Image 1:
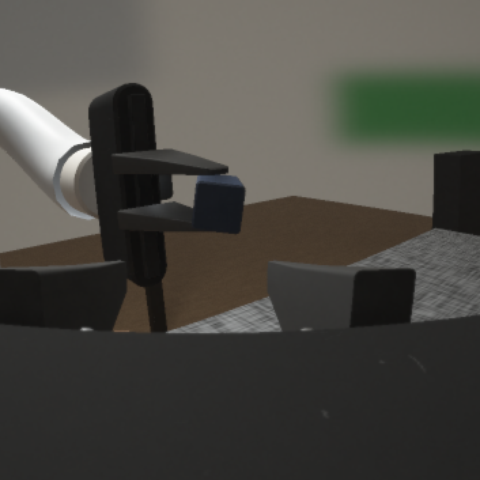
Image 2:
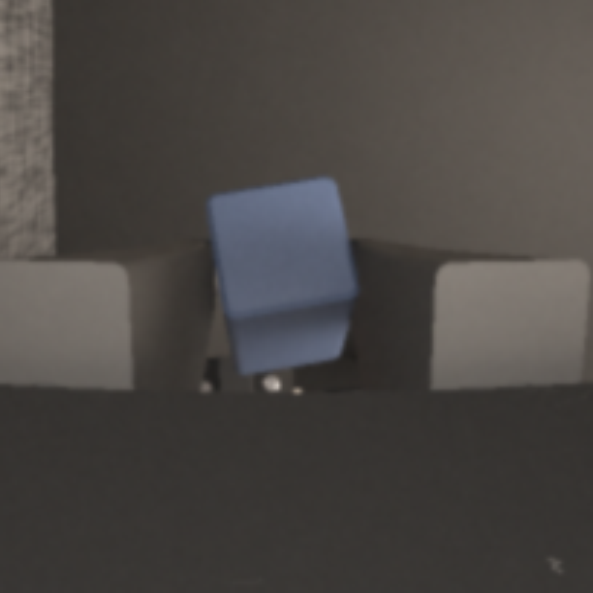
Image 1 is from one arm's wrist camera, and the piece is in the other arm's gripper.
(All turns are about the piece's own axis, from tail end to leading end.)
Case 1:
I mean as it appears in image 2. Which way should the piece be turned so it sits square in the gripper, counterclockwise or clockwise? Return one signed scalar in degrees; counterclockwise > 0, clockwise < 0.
-11

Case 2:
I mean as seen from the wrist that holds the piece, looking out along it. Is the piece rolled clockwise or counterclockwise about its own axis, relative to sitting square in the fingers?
Counterclockwise

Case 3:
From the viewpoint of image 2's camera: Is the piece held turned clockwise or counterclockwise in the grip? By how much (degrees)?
11° counterclockwise
